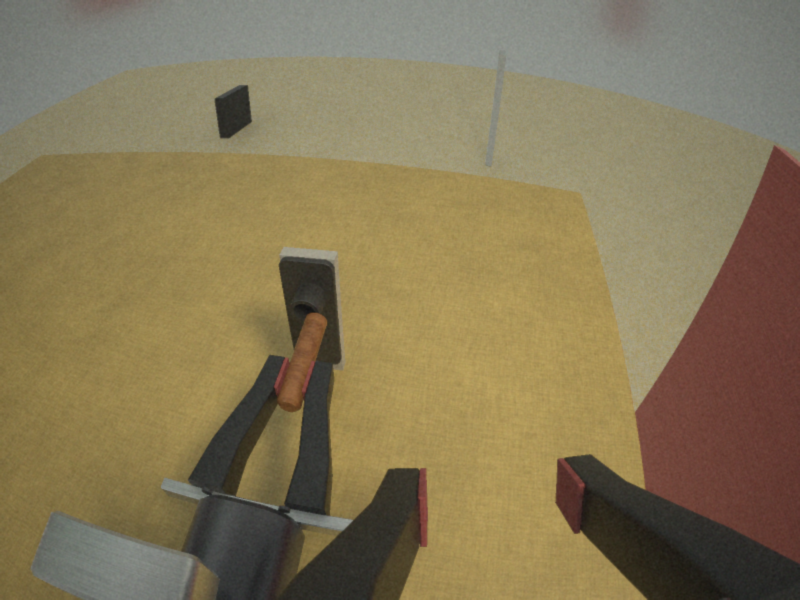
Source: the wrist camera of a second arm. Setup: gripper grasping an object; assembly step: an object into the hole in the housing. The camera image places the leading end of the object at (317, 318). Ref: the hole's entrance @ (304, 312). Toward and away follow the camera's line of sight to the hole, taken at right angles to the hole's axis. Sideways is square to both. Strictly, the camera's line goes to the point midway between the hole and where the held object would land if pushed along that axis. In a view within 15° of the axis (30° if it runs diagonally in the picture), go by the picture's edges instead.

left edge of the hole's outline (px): (293, 308)
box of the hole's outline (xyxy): [293, 303, 315, 321]
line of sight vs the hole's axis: 46 degrees
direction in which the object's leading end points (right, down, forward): [0.12, -0.69, 0.72]
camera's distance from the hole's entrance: 26.5 cm
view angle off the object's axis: 49 degrees
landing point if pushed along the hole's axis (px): (318, 316)
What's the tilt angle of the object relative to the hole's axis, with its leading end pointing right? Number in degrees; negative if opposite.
-1
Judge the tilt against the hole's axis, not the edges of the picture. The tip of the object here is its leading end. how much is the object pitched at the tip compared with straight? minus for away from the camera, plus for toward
+2°
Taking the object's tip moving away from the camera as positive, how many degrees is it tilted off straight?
-2°
